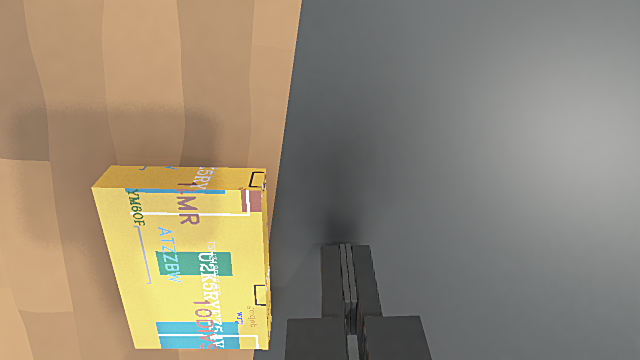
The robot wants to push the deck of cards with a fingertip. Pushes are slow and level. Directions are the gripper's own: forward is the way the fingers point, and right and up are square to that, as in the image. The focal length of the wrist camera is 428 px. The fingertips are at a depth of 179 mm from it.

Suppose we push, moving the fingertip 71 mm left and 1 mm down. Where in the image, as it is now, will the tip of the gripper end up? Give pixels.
[176, 265]

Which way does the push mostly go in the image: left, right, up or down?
left

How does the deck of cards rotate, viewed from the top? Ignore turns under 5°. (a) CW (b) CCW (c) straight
c
